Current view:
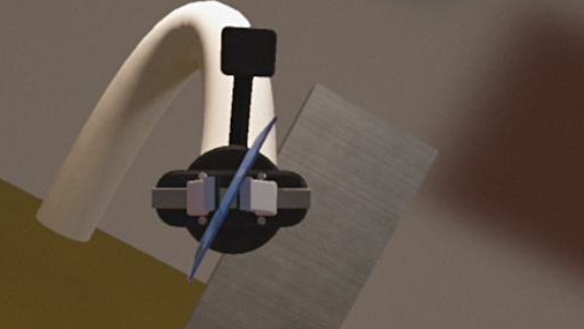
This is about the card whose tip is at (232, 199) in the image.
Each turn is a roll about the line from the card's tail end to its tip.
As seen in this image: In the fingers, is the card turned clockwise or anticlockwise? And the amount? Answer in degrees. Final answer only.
Clockwise, 28.0 deg
